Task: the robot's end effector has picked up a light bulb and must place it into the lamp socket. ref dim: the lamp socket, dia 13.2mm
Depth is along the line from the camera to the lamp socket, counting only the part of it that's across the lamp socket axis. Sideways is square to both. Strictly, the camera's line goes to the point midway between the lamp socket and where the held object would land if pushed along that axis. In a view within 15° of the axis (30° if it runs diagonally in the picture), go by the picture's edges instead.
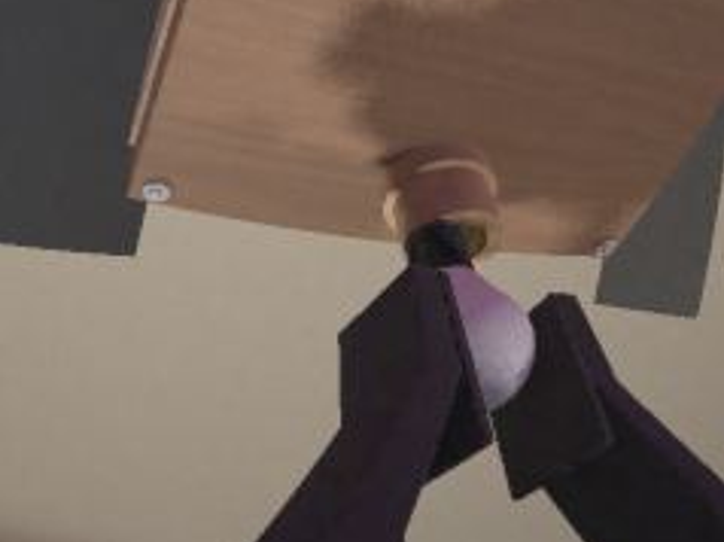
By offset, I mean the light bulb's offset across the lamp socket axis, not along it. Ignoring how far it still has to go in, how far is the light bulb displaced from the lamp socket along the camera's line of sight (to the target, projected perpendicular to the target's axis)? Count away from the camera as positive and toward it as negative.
-5 mm

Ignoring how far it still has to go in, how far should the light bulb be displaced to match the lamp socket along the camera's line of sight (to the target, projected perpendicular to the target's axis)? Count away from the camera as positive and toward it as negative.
+5 mm

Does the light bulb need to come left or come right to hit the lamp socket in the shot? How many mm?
Right, 4 mm
